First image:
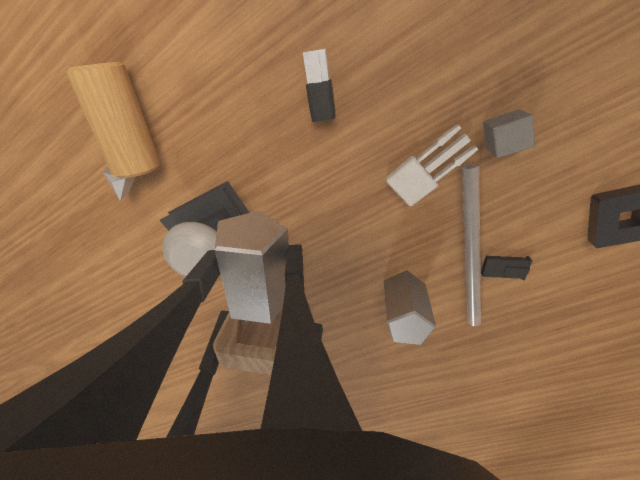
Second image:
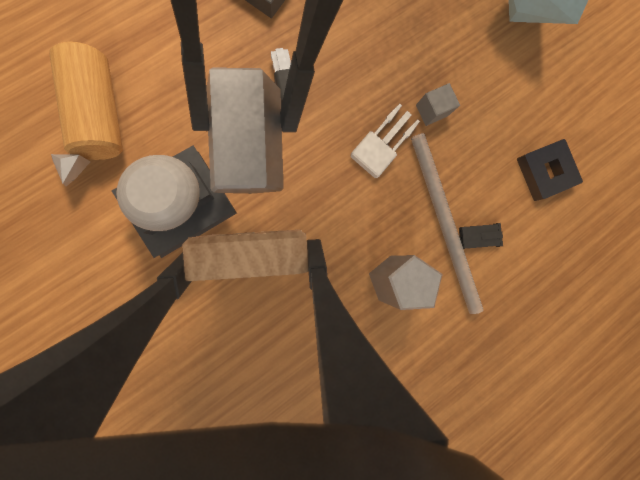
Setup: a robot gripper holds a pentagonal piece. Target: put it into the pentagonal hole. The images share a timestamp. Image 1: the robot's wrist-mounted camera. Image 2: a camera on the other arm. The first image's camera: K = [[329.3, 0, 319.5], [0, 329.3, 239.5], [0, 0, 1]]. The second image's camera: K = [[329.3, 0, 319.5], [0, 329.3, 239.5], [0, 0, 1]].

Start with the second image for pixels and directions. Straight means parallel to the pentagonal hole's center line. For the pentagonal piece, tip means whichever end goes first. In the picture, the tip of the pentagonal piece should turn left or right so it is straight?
right

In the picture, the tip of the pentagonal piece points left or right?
left
